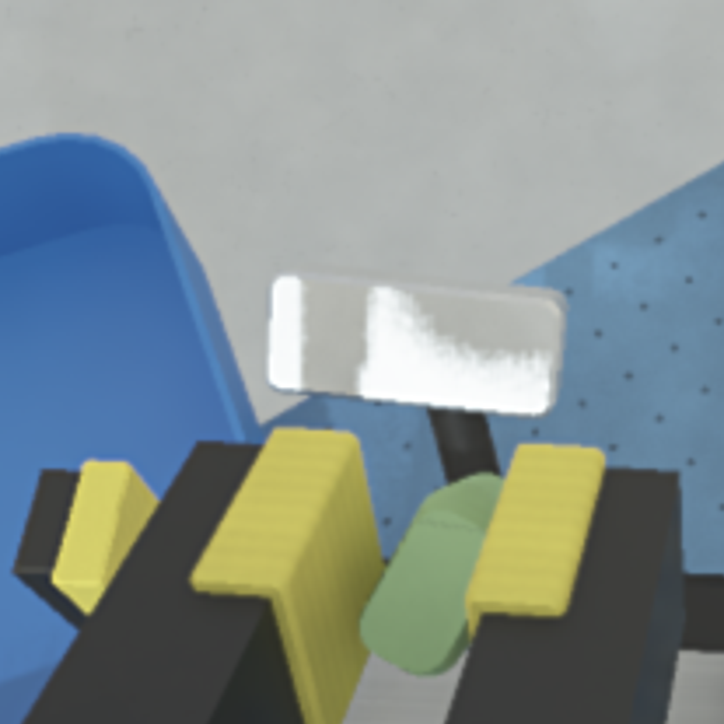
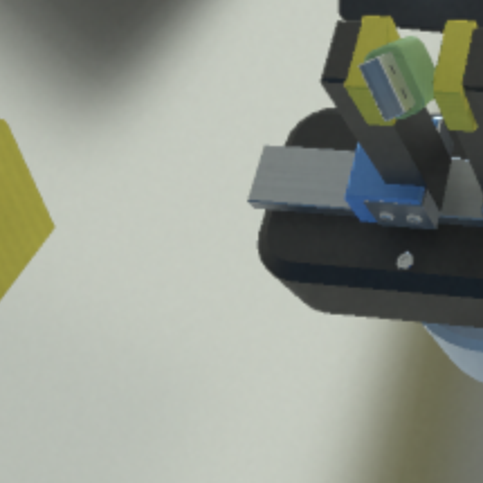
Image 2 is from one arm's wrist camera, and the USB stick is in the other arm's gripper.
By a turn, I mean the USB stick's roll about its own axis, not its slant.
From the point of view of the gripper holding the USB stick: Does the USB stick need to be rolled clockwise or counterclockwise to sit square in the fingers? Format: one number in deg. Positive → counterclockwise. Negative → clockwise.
26.0

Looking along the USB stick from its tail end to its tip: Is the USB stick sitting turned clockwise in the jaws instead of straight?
Yes

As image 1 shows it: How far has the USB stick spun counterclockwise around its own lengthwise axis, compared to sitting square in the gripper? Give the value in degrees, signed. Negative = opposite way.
-26.0
